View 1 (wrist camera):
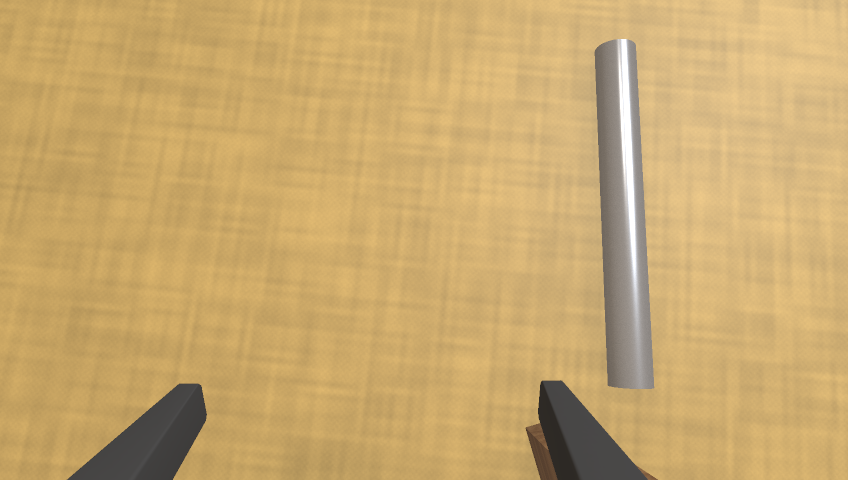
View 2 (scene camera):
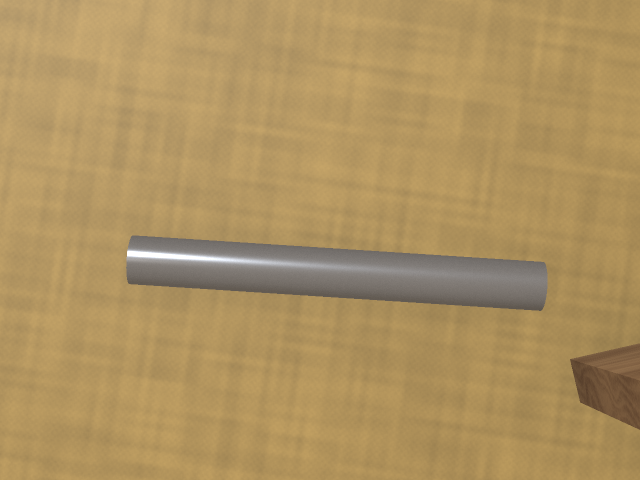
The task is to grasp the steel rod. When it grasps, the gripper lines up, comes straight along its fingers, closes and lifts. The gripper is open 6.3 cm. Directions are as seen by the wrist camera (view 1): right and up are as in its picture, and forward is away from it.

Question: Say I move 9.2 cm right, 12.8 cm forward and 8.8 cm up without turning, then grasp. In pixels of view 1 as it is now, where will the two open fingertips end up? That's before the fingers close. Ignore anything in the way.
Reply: [539, 106] and [684, 105]

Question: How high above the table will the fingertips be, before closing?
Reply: 0.9 cm

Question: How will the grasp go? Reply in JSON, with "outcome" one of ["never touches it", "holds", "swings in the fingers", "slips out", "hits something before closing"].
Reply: {"outcome": "holds"}
